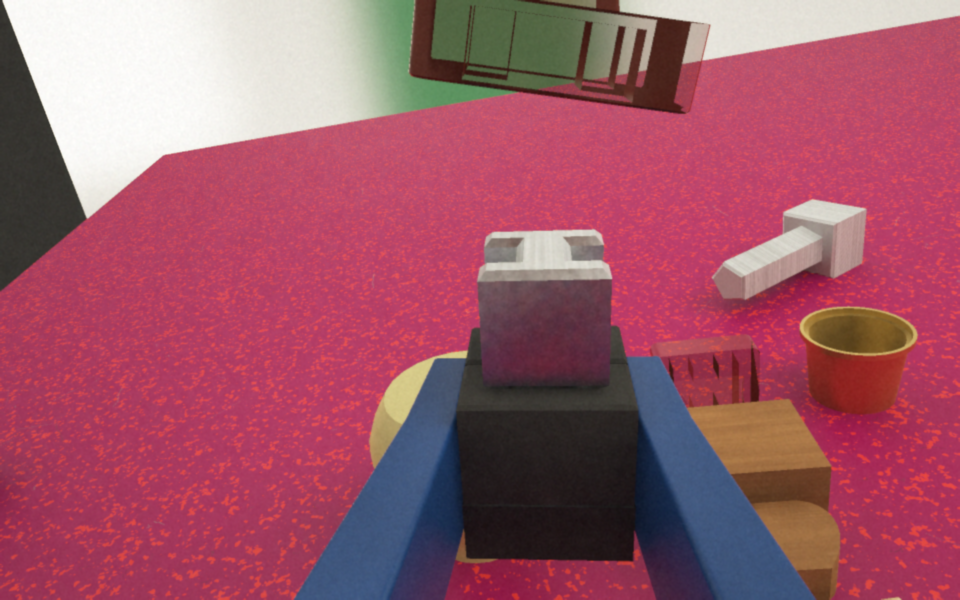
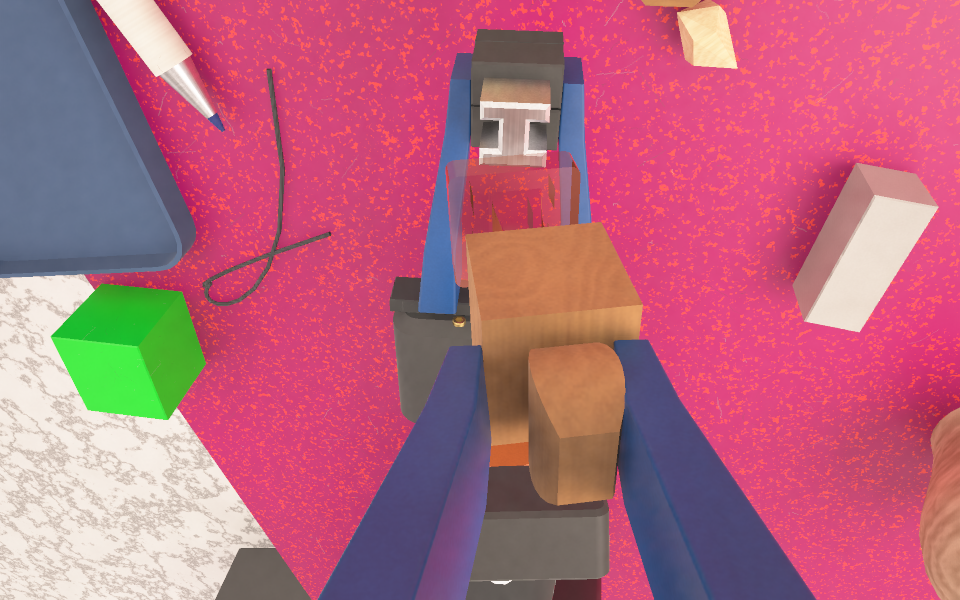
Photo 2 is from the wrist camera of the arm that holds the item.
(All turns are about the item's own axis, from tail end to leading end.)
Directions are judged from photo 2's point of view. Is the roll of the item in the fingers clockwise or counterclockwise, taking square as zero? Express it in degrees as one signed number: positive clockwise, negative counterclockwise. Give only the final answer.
3
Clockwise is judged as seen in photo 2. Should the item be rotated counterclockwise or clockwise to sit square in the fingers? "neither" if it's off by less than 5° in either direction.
neither
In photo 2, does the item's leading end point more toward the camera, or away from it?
away
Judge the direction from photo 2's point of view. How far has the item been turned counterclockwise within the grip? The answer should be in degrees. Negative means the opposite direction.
-3
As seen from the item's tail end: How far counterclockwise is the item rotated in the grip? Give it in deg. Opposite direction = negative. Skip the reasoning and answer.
-3
